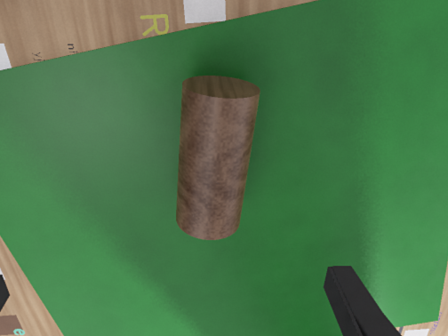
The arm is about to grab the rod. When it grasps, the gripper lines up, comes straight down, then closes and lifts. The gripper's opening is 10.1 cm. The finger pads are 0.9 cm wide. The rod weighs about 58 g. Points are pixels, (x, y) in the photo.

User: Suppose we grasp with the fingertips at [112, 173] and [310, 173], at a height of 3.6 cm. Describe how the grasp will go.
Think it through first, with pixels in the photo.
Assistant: Way in: clear.
The fingers overlap it by 0.3 cm from their tips.
They meet a corner or a slope.
That's too steep for friction to hold.
Answer: It slips out as the fingers close.
